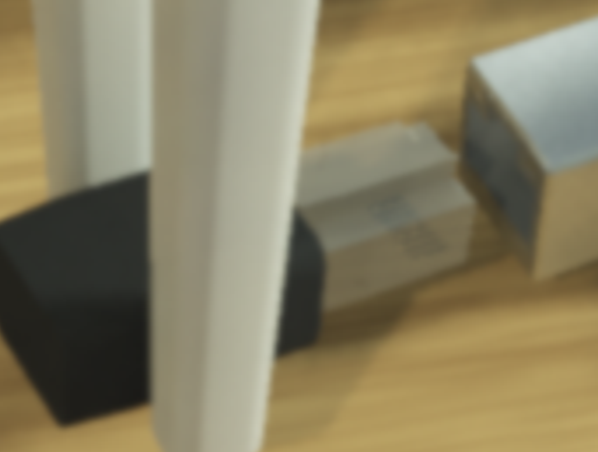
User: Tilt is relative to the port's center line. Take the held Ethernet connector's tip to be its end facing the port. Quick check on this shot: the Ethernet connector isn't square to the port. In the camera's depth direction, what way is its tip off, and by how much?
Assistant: Away from the camera, 9°

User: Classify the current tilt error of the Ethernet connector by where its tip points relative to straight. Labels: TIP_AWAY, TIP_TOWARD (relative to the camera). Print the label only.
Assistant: TIP_AWAY

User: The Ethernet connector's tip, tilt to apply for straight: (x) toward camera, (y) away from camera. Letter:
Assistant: x

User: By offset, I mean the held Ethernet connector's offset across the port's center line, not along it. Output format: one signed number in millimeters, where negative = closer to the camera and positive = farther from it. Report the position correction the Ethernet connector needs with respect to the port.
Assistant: 2

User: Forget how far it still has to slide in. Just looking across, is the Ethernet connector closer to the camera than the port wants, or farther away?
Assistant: closer
